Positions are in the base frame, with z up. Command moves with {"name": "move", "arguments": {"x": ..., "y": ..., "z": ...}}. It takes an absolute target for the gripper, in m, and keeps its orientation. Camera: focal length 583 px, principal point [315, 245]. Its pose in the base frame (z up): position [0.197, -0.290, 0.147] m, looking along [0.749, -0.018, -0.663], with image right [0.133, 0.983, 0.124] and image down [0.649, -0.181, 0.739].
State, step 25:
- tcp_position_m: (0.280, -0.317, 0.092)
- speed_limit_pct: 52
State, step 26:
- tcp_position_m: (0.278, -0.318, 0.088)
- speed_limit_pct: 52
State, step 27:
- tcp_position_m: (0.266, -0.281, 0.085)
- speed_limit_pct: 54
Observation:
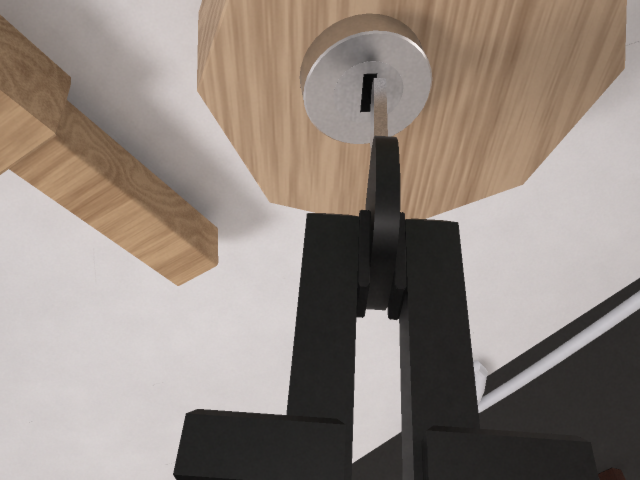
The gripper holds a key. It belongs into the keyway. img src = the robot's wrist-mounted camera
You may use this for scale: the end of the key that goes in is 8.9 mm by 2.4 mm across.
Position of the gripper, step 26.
(0.278, -0.318, 0.088)
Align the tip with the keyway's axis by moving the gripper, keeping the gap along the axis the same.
{"name": "move", "arguments": {"x": 0.268, "y": -0.283, "z": 0.085}}
